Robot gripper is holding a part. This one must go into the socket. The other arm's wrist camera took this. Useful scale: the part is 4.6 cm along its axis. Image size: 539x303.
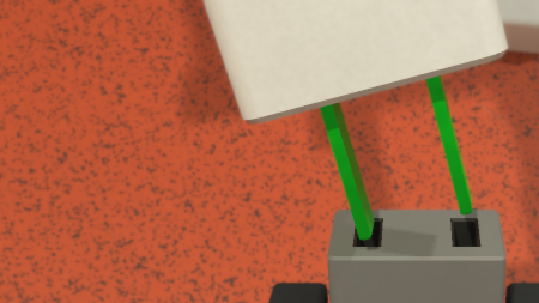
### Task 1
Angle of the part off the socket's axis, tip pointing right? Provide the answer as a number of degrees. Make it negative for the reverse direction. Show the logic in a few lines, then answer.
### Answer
Tip at (416, 220)
20 mm back along its center line: (372, 60)
If it were straight, that would be at (417, 60)
The difference has a component of 44.7 px left
At about 8.69 px/mm, that's 44.7 / 8.69 = 5.1 mm
Its rear end leans asin(5.1 / 20) = 15° that way, so its tip points right
Answer: 15
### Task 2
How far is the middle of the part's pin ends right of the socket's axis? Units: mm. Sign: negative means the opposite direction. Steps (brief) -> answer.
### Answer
Tip at (416, 220), socket at (416, 231)
Gap along the axis ≈ 4.2 mm
Pushed straight in, it lands at (416, 250)
Its miss has a component of 0.2 px right
Scale that way ≈ 7.76 px/mm
Offset = 0.2 / 7.76 = 0.0 mm
Answer: 0.0
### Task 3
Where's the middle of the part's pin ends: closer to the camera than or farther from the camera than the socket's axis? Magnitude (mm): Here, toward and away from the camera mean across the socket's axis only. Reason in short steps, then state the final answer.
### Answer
Tip at (416, 220), socket at (416, 231)
Gap along the axis ≈ 4.2 mm
Pushed straight in, it lands at (416, 250)
Its miss has a component of 18.4 px closer to the camera
Scale that way ≈ 3.51 px/mm
Offset = 18.4 / 3.51 = 5.2 mm
Answer: Closer, 5.2 mm
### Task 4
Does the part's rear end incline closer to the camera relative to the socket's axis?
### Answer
No
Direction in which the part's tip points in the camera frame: [0.26, 0.89, 0.39]
